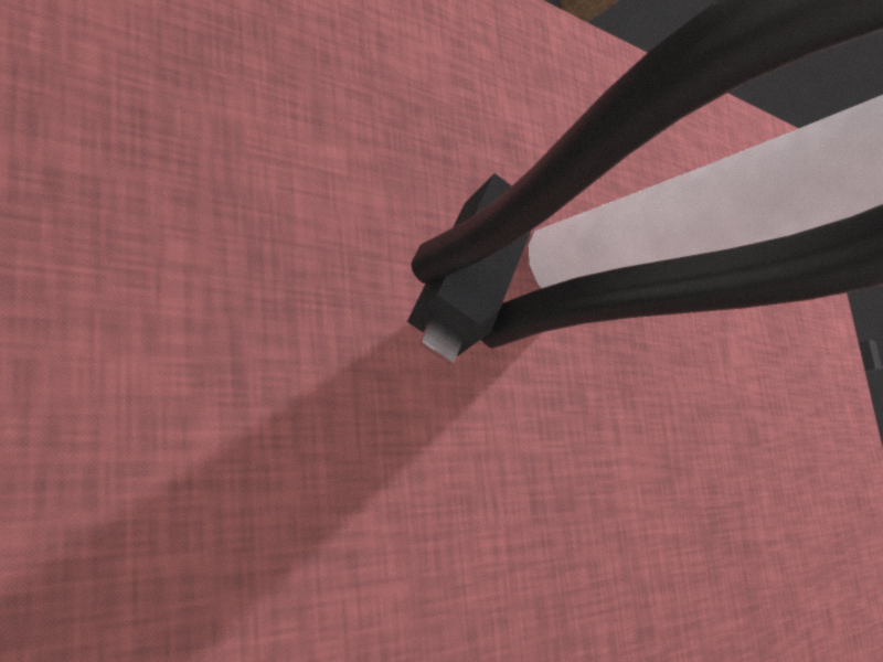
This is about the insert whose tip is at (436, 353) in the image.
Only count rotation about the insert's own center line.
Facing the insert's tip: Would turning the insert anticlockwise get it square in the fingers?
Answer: no
